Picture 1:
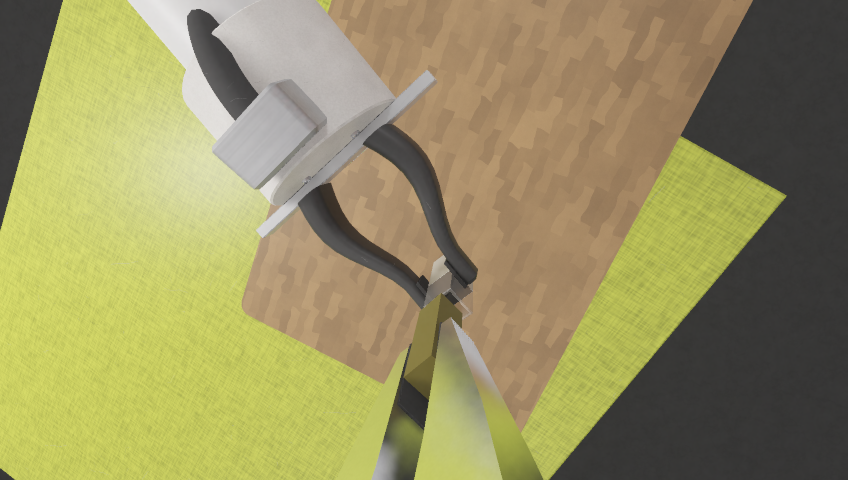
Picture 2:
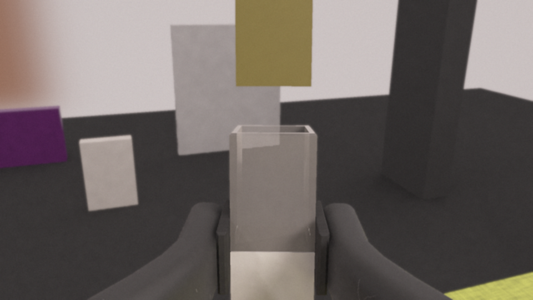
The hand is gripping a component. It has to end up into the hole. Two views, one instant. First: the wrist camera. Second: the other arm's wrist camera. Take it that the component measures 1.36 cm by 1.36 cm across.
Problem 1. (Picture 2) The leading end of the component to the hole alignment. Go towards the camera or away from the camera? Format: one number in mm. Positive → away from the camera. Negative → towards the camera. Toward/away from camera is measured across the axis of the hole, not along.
4.7
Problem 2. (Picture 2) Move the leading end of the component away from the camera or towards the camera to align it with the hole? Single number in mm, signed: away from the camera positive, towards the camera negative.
4.7
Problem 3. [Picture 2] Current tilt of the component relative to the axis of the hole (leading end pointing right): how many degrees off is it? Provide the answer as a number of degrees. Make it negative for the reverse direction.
0.1
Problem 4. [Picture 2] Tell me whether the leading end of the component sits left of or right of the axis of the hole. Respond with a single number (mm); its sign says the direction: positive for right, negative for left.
-0.4
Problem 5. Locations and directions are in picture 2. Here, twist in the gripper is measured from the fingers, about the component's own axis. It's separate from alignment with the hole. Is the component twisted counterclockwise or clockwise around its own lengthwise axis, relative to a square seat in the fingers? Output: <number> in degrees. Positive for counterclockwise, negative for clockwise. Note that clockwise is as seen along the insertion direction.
4.1
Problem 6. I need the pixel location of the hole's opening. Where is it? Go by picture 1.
(448, 310)
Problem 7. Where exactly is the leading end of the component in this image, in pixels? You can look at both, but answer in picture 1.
(441, 312)
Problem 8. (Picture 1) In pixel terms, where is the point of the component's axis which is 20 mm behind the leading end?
(437, 335)
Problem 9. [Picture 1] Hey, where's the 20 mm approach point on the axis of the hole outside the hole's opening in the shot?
(445, 333)
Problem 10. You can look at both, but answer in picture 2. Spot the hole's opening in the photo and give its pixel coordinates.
(273, 129)
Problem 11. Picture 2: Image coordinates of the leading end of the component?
(271, 86)
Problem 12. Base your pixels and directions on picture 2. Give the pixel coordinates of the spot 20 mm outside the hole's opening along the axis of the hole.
(273, 29)
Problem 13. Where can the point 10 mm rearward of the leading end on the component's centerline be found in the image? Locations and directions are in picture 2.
(271, 33)
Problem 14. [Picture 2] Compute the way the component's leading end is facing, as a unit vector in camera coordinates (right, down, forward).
[0.00, 0.99, 0.16]
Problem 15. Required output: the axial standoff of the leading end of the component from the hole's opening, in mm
8.9
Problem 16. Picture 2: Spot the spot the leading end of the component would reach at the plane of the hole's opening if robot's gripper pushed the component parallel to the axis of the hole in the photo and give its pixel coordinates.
(271, 131)
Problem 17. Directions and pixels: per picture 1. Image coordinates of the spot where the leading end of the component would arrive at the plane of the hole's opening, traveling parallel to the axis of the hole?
(442, 303)
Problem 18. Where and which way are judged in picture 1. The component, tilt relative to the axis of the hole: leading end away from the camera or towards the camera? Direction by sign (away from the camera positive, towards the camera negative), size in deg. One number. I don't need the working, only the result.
0.2
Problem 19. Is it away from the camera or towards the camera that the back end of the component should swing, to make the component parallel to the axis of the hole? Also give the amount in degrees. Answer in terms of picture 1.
0.2° away
